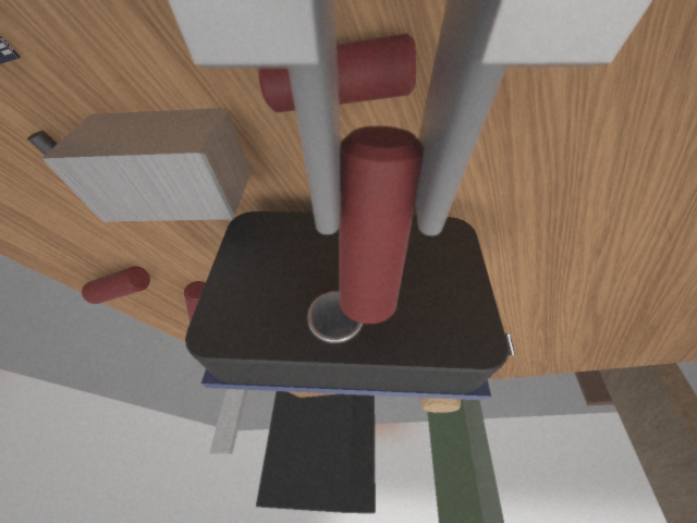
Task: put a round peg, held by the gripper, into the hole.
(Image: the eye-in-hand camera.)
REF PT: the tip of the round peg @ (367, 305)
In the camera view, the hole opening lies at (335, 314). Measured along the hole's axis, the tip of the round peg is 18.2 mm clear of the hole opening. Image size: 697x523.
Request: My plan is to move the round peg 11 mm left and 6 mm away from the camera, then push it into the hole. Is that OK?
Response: No. Tilt the round peg's back end 12° towards the camera, pivoting on its tip. Then make that move, and slide it straight in.
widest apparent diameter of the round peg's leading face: 44 px
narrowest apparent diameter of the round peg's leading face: 33 px
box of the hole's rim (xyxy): [310, 293, 359, 337]
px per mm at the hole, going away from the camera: 2.4
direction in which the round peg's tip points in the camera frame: [-0.02, 0.77, 0.64]
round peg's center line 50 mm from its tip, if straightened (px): (379, 175)
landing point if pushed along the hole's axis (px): (364, 330)
